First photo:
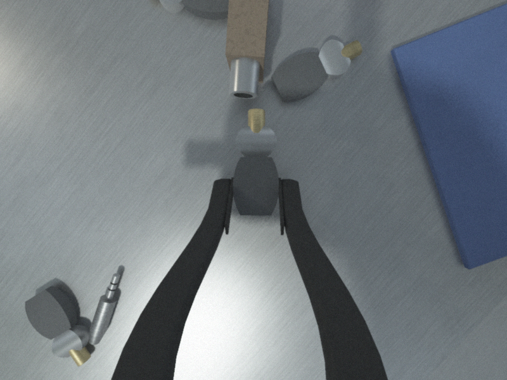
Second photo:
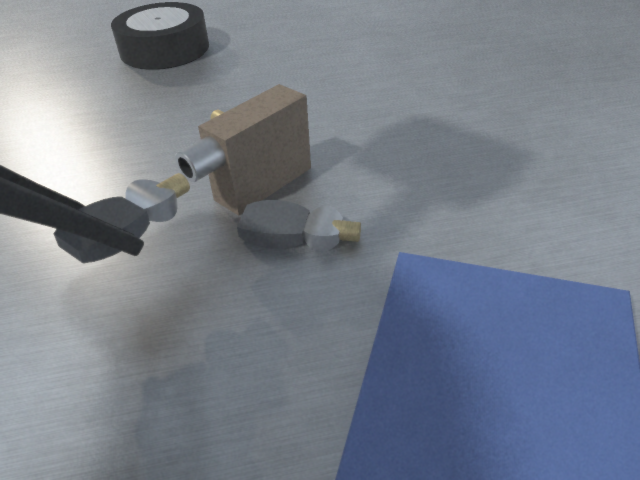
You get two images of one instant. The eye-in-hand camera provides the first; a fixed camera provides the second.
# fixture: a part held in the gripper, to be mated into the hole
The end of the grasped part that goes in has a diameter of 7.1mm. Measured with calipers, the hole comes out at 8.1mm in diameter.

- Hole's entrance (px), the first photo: [243, 95]
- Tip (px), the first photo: [256, 110]
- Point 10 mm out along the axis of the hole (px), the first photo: [241, 119]
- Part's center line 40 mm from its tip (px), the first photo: [255, 206]
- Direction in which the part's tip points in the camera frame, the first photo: [0.01, -1.00, -0.02]
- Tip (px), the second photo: [183, 182]
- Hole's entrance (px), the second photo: [185, 167]
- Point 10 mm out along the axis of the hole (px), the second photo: [161, 181]
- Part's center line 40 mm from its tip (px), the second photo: [79, 242]
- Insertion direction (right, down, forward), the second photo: [0.67, -0.52, 0.53]
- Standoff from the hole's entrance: 5.7 mm
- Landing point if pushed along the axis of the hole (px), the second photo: [196, 174]
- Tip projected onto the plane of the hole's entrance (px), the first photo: [257, 96]
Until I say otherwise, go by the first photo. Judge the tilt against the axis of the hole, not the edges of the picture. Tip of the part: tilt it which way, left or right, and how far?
4° to the right
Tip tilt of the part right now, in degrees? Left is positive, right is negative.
+4°
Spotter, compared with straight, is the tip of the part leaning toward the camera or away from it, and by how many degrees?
Away from the camera, 3°
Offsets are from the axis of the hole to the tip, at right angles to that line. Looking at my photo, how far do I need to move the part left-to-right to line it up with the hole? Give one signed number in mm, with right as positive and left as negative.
-6.1 mm
